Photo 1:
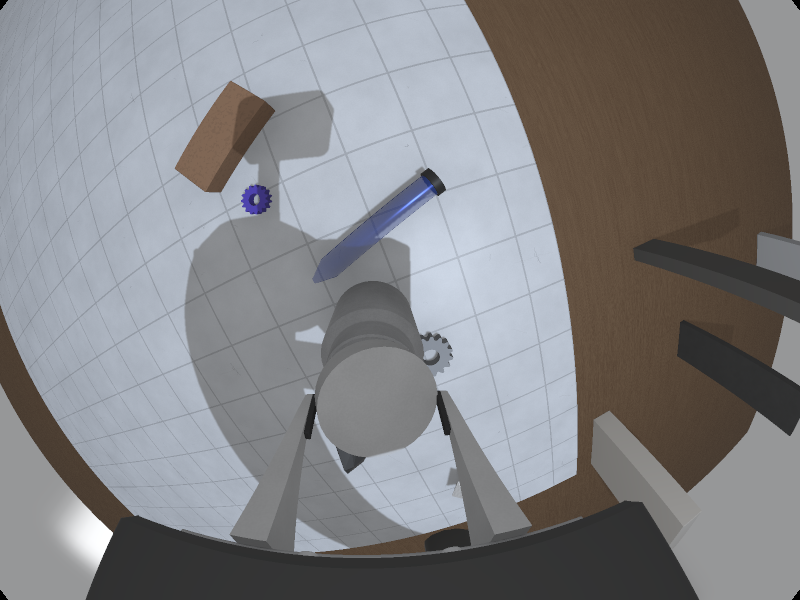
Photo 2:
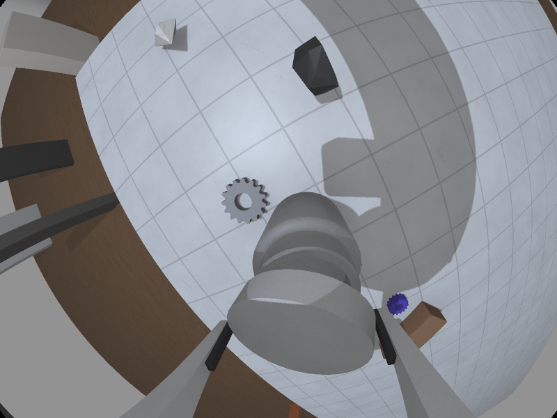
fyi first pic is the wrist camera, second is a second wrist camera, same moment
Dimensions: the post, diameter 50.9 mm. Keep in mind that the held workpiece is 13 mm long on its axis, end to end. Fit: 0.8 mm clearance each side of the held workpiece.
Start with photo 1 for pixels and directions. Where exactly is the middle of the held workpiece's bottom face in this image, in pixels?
(372, 394)
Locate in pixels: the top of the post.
(372, 378)
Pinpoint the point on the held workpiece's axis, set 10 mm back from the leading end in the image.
(378, 403)
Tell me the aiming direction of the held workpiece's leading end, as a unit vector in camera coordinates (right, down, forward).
[-0.33, -0.12, 0.94]
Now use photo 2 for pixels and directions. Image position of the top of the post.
(306, 296)
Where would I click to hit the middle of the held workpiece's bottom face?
(305, 319)
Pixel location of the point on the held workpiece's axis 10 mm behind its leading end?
(298, 339)
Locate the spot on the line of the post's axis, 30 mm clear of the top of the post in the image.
(305, 347)
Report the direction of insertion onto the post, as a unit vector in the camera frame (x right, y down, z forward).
[0.12, -0.27, 0.96]
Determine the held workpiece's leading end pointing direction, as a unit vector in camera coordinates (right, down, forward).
[0.34, -0.44, 0.83]
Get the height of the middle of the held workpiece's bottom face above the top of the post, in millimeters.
15
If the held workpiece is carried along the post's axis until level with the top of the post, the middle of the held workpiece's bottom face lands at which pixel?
(305, 296)
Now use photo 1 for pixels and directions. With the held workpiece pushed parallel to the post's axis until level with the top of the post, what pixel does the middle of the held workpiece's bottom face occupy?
(372, 378)
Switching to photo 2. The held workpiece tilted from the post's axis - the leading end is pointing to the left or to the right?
Right
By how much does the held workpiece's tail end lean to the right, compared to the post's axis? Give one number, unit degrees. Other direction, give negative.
-14
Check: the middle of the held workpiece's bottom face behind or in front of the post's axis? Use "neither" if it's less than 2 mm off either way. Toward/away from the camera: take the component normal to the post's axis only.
neither
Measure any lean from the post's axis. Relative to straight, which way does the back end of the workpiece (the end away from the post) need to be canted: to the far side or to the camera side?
Camera side
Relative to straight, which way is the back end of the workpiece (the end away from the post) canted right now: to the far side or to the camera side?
Far side
